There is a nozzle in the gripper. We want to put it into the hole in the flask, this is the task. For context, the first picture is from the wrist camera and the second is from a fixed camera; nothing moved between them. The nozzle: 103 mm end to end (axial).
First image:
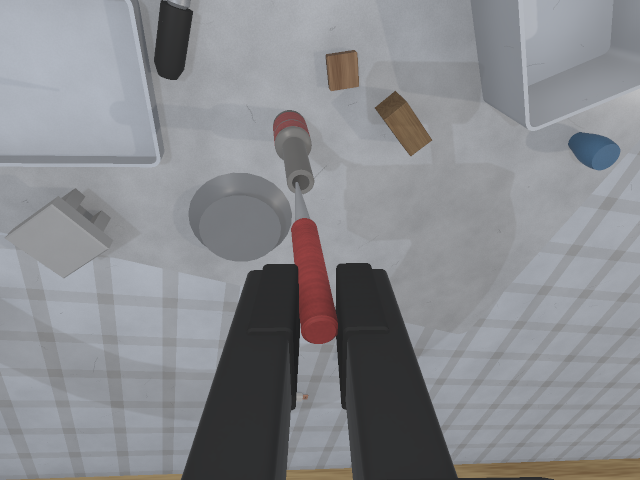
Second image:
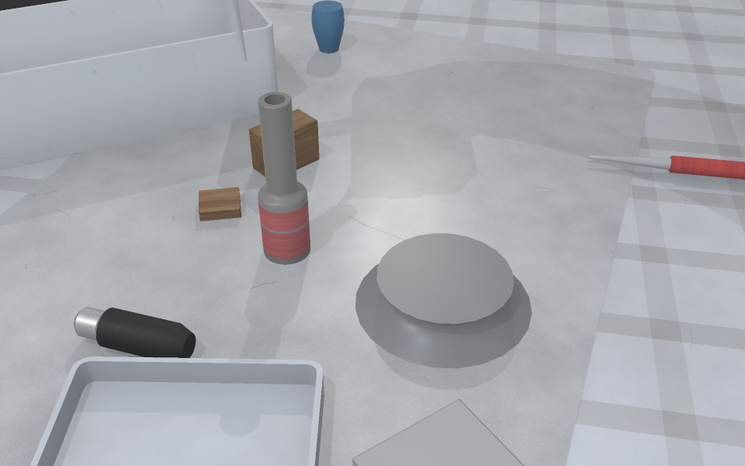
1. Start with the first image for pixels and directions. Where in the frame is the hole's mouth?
[300, 182]
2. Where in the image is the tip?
[296, 183]
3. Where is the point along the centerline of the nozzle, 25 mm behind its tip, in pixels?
[300, 205]
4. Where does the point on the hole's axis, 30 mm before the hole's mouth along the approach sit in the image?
[306, 211]
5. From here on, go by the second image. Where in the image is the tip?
[245, 60]
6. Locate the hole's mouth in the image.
[274, 99]
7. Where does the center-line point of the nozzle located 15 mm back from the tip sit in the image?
[238, 27]
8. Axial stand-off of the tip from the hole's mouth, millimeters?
21 mm
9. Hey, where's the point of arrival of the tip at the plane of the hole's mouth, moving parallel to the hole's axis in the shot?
[249, 103]
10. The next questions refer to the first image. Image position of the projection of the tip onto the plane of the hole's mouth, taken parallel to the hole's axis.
[293, 164]
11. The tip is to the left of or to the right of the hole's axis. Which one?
left
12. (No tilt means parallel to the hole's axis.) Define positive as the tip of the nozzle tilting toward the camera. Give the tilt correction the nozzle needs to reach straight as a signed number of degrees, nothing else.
6
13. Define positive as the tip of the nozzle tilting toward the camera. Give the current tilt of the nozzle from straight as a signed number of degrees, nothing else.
-6
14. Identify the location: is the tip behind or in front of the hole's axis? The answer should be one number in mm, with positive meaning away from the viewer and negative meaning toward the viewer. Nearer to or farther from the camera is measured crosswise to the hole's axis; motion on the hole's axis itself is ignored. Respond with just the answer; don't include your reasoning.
-11
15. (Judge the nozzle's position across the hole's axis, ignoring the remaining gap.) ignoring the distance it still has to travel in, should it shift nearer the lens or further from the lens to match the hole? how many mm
further from the lens, 11 mm
